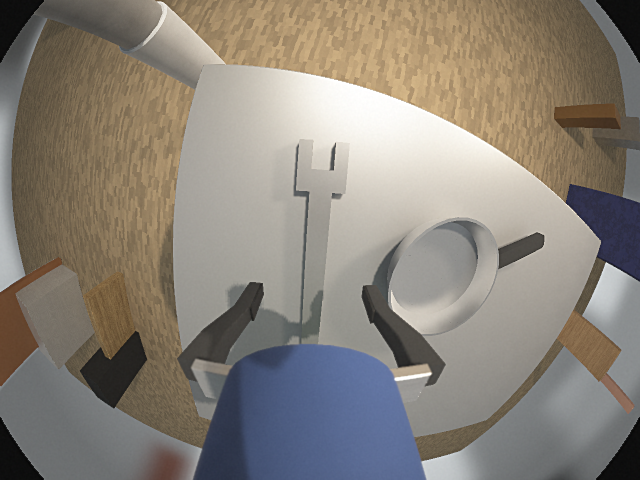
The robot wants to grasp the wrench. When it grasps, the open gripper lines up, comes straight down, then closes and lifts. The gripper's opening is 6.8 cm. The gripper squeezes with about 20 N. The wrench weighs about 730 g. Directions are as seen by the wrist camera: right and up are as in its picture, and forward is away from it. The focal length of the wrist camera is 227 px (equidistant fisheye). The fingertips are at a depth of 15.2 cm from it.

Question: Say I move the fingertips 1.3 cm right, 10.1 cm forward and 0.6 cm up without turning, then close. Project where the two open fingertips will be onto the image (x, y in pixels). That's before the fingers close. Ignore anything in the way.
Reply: (296, 265) and (357, 266)

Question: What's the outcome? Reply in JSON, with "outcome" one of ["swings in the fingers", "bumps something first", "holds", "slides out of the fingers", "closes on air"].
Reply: {"outcome": "holds"}

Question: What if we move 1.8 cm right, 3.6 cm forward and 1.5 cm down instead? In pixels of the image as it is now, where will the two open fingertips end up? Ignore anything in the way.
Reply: (295, 297) and (374, 297)

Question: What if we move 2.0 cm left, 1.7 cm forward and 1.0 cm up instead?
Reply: (243, 269) and (331, 273)
